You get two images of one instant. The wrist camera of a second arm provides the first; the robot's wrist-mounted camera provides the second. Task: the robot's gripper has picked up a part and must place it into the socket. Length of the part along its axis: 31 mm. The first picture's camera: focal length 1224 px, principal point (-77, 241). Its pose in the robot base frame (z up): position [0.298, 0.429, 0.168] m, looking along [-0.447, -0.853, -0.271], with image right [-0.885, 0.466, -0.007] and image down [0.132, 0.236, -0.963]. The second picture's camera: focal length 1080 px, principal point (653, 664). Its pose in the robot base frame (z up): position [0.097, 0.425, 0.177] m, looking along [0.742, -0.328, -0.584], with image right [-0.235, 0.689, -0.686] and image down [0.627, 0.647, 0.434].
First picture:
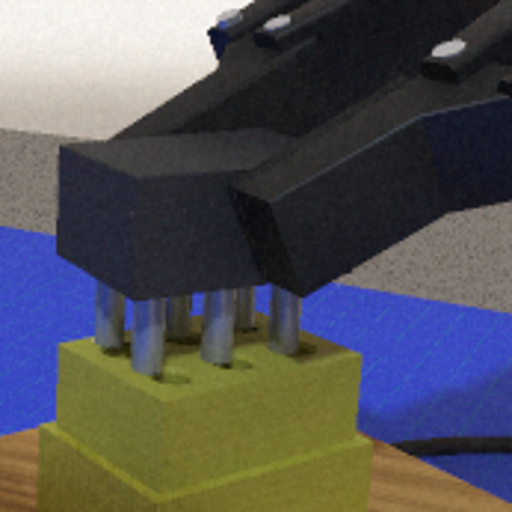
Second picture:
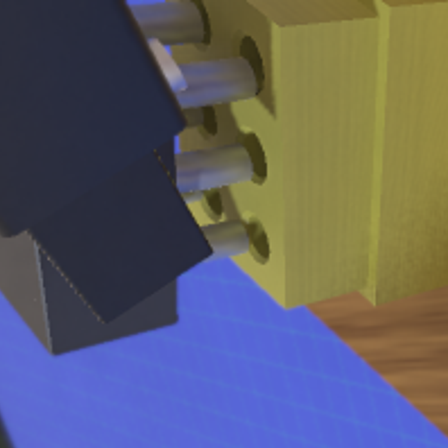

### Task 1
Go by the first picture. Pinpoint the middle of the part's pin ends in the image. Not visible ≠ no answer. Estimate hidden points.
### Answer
(195, 345)

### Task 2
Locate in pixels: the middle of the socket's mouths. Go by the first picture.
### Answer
(208, 349)

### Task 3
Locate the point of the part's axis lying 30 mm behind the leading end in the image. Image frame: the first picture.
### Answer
(205, 157)

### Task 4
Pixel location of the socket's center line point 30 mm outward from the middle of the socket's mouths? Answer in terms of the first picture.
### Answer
(219, 160)

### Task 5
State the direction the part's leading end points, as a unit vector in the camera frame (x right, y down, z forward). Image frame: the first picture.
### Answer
[0.01, 0.96, 0.27]

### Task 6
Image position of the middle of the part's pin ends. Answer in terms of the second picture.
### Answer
(218, 134)

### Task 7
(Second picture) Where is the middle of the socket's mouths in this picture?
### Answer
(226, 134)

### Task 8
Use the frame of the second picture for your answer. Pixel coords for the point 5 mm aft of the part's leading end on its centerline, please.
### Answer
(184, 140)

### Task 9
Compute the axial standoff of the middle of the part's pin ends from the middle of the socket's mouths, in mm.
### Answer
0.2 mm

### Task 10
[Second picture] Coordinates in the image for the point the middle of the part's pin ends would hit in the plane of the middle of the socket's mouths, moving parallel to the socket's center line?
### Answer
(219, 134)

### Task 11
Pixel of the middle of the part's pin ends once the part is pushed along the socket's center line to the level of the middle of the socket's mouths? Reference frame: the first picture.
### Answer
(195, 346)

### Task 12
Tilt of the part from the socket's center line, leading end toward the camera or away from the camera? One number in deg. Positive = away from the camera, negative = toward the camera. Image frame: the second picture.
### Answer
0

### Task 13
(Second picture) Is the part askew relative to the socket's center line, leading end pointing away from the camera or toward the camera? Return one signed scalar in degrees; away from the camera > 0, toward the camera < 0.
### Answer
0

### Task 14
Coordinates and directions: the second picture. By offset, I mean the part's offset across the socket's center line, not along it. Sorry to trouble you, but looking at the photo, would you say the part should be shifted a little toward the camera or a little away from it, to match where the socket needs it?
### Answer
toward

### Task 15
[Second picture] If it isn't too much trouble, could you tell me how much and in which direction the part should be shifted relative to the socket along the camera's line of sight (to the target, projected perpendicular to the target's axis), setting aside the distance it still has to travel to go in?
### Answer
2.2 mm toward the camera

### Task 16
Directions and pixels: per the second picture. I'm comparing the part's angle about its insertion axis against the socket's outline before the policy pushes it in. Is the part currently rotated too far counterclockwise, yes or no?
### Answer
No.

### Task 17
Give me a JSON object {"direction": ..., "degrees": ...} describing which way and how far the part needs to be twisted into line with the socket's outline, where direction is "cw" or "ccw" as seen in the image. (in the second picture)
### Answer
{"direction": "ccw", "degrees": 8}
